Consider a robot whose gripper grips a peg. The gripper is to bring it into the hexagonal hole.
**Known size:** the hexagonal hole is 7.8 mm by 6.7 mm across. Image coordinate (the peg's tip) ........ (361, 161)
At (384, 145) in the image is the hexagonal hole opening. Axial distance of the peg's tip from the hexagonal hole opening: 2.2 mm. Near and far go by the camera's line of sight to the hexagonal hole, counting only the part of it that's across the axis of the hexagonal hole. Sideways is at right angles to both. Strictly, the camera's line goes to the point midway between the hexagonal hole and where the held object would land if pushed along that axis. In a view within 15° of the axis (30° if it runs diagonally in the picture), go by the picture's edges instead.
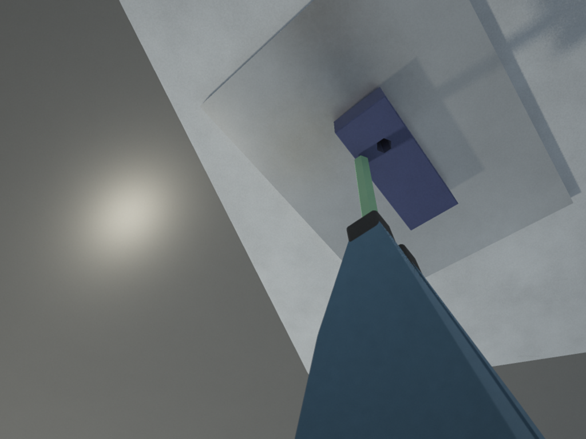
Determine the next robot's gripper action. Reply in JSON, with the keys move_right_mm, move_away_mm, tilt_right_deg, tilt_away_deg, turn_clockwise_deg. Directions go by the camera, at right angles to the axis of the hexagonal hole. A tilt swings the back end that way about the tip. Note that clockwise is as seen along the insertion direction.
{"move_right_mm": 12.7, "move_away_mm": -3.4, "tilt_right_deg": 2, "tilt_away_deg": -8, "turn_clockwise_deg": 0}
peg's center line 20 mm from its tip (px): (364, 184)
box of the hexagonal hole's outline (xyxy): [376, 138, 391, 152]
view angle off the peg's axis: 32°
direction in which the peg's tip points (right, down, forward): [0.05, -0.64, 0.77]
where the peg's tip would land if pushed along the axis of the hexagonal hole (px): (360, 160)
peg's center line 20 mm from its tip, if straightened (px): (365, 179)
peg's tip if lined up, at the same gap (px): (384, 147)
